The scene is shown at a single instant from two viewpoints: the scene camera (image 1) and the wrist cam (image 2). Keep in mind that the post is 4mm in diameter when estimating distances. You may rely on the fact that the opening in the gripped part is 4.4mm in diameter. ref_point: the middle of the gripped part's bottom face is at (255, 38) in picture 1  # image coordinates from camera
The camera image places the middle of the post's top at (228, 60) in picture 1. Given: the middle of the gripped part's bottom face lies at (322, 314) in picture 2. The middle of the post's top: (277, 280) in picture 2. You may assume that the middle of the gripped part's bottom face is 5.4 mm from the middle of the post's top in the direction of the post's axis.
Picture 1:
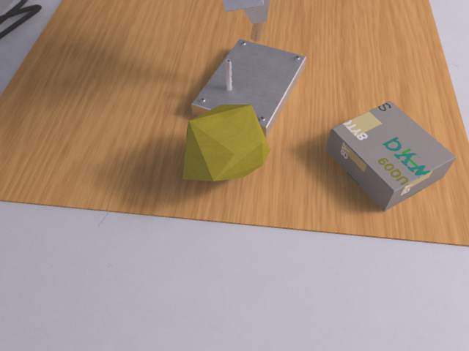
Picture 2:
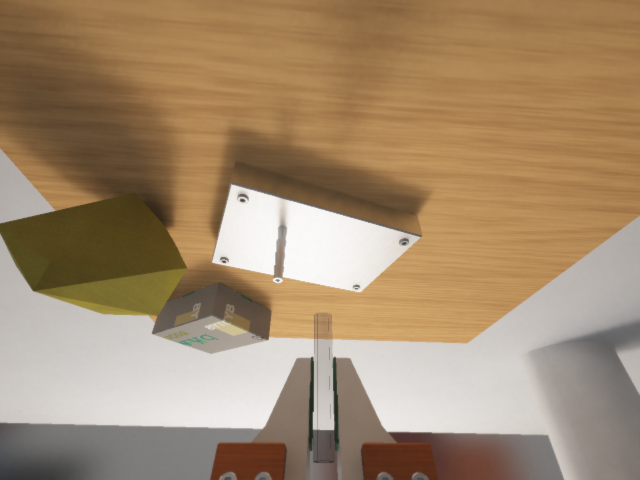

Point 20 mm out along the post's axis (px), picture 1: (227, 33)
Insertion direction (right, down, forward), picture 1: [0.01, 0.60, 0.80]
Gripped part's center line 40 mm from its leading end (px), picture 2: (323, 436)
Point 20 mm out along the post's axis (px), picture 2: (272, 336)
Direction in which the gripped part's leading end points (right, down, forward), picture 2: [0.00, -0.87, 0.50]
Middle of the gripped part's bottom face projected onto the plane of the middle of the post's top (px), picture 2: (322, 302)
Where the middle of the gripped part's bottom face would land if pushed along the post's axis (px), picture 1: (255, 45)

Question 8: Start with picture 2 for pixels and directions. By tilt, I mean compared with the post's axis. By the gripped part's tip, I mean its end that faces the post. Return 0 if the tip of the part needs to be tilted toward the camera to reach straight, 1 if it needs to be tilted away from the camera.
1

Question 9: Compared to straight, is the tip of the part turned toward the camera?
Yes

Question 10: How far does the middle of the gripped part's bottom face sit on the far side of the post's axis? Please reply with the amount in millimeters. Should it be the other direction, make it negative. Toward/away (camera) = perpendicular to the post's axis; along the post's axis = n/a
+16.1

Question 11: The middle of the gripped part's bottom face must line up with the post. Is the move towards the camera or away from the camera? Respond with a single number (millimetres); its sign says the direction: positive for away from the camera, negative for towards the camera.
-16.1
